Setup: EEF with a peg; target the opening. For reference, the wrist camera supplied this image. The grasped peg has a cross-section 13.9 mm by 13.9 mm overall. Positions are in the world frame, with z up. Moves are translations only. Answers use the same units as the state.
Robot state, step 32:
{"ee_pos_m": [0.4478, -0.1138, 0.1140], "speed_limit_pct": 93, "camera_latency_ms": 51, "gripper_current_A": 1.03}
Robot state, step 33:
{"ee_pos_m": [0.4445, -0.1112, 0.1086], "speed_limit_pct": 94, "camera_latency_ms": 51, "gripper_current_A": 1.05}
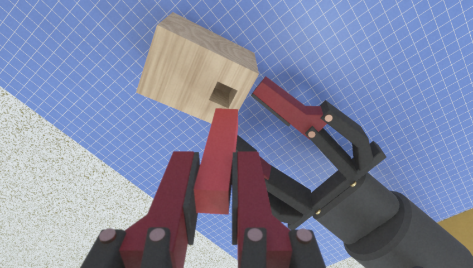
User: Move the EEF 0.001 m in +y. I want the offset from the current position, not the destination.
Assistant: [0.0000, 0.0010, 0.0000]
